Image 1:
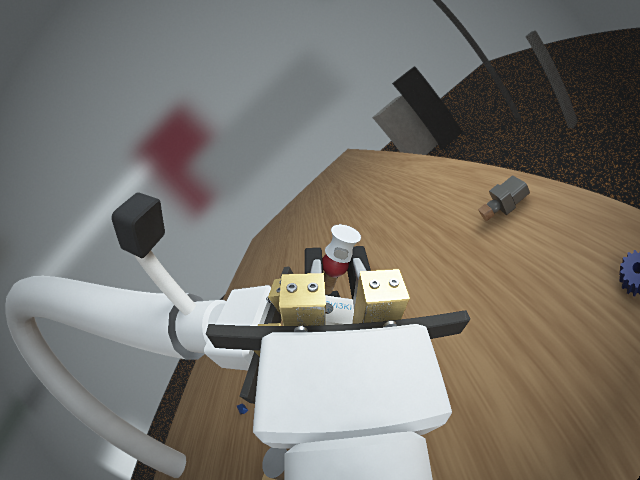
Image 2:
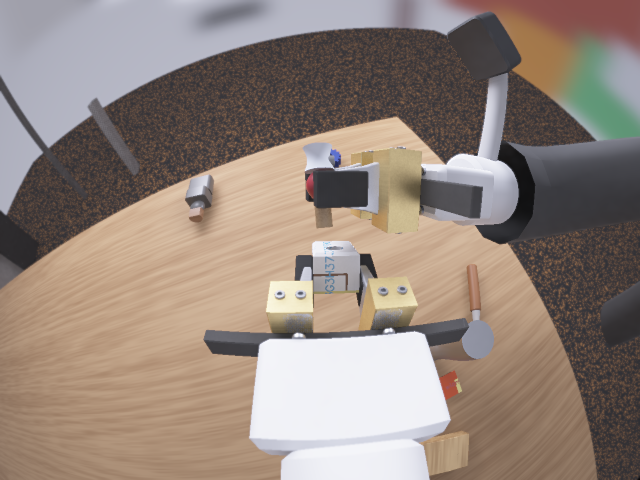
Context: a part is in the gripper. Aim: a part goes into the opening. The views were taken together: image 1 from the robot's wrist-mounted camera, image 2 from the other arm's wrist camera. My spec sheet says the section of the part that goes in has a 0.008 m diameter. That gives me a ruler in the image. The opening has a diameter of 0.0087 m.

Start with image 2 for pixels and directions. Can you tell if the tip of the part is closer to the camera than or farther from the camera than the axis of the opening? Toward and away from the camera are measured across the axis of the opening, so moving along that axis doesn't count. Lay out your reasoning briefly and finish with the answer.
Image 2: tip at (324, 227), opening at (334, 248)
Image 1: tip at (325, 289), opening at (326, 308)
Let g be the gap along the axis, d the offset away from image 2's camera, and s the offset to the right in image 2
s ≈ -4.8 mm
In image 2 it looks 9.8 mm out along the axis: 0.97 g + 0.23 d = 9.8
In image 1 it looks -2.1 mm across the axis (right is positive): 1.0 d - 0.07 s = -2.1
Solving: g = 10.7 mm, d = -2.4 mm
Answer: closer
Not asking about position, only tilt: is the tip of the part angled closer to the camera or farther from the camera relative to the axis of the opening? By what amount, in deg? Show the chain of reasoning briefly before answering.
If it were straight, the part would be seen about 81° from end-on
It's seen about 90° from end-on
Its back end leans 90 - 81 = 9° farther from the camera, so its tip points closer to the camera
Answer: 9 degrees closer
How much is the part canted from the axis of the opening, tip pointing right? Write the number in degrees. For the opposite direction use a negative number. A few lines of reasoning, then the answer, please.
Tip at (324, 227)
30 mm back along its center line: (319, 166)
If it were straight, that would be at (323, 164)
The difference has a component of 4.6 px left
At about 2.08 px/mm, that's 4.6 / 2.08 = 2.2 mm
Its back end leans asin(2.2 / 30) = 4° that way, so its tip points right
Answer: 4
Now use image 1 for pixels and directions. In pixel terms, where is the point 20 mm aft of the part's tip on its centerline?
(335, 264)
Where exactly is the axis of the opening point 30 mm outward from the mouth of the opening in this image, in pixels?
(331, 272)
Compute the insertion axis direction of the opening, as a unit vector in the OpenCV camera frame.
[-0.06, 0.79, 0.60]
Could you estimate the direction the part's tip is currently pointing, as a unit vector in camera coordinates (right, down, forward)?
[-0.22, 0.80, 0.56]
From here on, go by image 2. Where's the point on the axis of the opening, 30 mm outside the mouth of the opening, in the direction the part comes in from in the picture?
(334, 187)
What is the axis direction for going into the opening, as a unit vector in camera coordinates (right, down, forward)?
[0.02, 0.98, 0.19]
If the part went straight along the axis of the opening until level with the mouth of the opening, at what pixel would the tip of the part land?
(324, 249)
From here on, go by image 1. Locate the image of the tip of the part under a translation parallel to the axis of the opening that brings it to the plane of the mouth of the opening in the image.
(323, 301)
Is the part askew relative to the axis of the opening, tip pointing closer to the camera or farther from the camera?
closer
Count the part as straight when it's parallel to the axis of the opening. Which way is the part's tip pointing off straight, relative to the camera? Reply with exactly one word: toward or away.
toward
